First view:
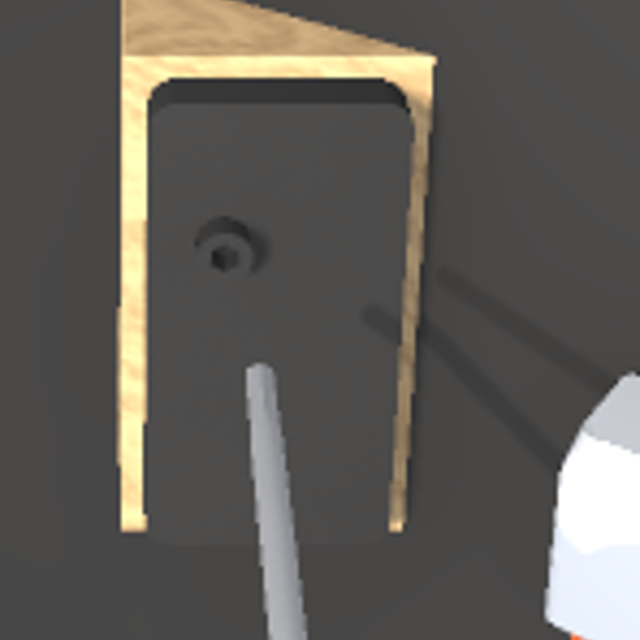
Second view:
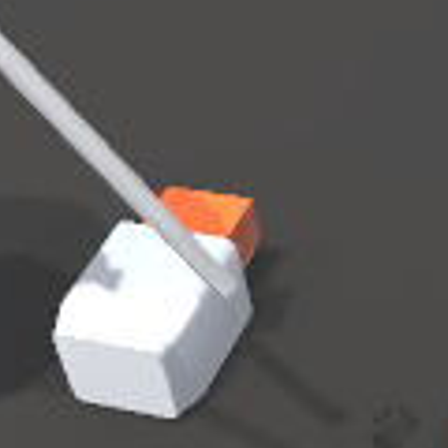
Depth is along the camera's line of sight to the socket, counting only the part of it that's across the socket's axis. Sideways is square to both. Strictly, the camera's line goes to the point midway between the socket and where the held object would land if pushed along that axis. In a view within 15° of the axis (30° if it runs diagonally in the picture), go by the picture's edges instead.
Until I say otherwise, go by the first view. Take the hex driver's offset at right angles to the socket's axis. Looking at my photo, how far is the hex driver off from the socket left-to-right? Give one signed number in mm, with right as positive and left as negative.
+2.3 mm
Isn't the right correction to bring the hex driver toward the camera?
No
